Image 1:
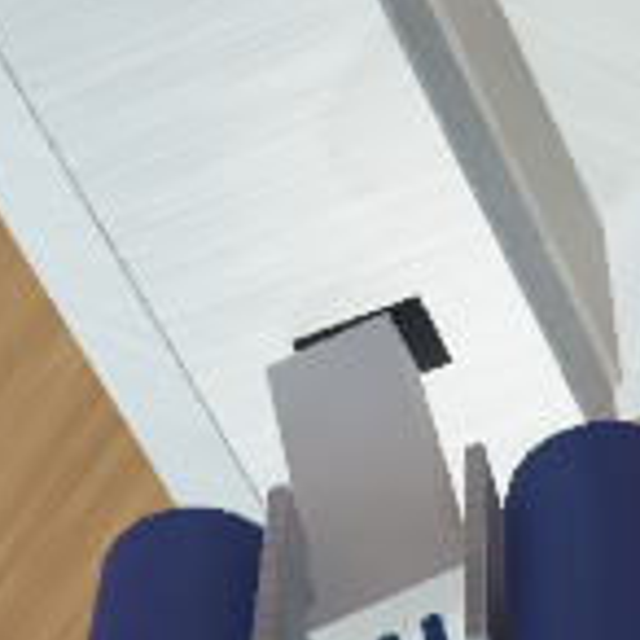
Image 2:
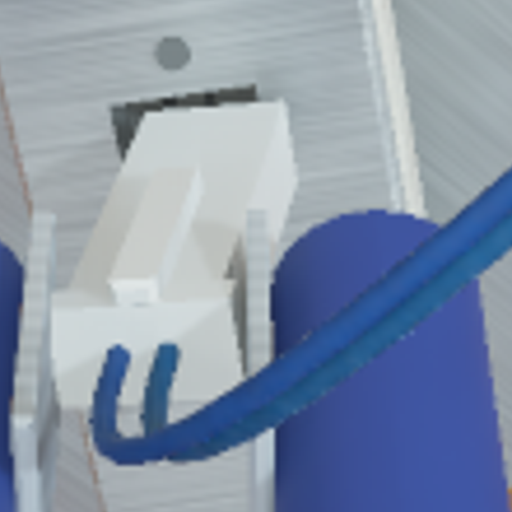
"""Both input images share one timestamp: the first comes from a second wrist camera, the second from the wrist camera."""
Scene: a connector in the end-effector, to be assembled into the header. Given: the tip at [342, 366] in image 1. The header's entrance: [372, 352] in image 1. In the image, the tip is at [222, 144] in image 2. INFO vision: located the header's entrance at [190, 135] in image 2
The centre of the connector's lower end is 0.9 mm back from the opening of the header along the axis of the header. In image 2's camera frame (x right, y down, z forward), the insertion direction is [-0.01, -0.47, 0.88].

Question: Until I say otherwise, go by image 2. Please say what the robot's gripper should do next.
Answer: Tilt the connector's tail end 9° right and 4° to the far side, pivoting on its tip. Shift the connector 1.9 mm left. Then guide it straight in.
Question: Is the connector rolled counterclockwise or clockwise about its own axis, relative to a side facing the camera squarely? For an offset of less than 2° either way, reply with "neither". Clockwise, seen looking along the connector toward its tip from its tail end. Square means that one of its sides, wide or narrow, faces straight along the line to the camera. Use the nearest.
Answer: counterclockwise
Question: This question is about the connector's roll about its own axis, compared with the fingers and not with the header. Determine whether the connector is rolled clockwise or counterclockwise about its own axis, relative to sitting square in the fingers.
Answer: counterclockwise
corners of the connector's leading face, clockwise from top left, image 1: [264, 364], [386, 308], [418, 368], [298, 422]
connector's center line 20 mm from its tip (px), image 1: [397, 581]
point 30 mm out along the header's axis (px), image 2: [180, 448]
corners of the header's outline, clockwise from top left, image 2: [108, 106], [254, 83], [270, 165], [126, 186]
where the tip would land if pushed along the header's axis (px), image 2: [222, 136]
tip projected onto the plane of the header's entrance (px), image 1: [342, 358]
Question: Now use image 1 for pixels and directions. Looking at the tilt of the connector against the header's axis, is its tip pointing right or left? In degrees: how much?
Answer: left, 10°
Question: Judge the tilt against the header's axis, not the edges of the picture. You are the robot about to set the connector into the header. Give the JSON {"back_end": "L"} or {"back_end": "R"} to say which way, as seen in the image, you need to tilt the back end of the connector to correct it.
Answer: {"back_end": "L"}
